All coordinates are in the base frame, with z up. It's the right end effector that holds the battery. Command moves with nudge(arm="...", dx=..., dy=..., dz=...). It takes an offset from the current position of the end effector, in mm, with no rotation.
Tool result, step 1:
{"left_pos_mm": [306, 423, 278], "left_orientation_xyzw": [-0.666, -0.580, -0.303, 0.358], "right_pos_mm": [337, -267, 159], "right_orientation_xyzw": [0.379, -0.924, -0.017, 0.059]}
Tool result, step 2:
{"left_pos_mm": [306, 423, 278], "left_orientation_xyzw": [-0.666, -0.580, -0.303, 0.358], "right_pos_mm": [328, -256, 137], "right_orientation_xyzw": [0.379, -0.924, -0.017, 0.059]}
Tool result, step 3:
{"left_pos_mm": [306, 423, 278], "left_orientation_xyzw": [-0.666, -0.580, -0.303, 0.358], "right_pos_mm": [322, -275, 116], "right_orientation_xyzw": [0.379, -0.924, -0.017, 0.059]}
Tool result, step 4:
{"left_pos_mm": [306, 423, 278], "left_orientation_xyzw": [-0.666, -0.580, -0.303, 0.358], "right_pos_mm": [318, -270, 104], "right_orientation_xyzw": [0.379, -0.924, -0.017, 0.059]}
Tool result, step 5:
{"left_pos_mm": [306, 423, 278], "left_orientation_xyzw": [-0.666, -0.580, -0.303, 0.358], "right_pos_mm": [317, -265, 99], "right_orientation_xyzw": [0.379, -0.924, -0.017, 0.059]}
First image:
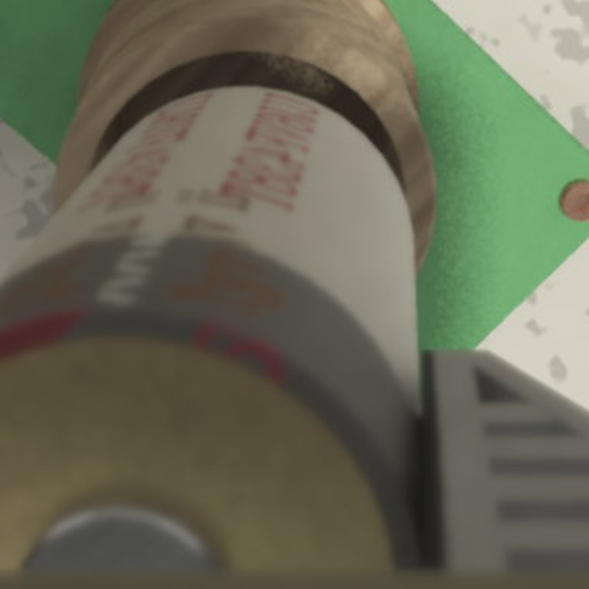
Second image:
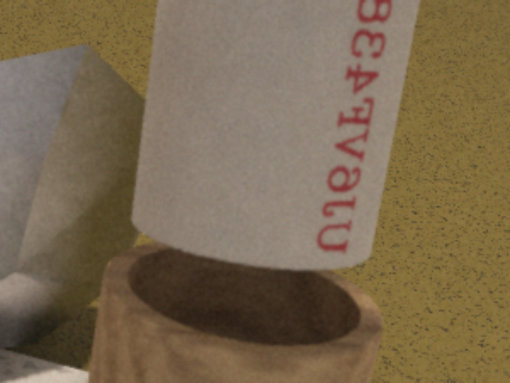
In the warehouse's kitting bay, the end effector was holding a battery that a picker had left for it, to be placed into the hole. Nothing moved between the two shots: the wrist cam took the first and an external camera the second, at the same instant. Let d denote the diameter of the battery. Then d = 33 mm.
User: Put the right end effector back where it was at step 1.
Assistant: nudge(arm="right", dx=20, dy=-2, dz=60)
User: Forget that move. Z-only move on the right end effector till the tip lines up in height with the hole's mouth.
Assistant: nudge(arm="right", dx=0, dy=0, dz=-9)
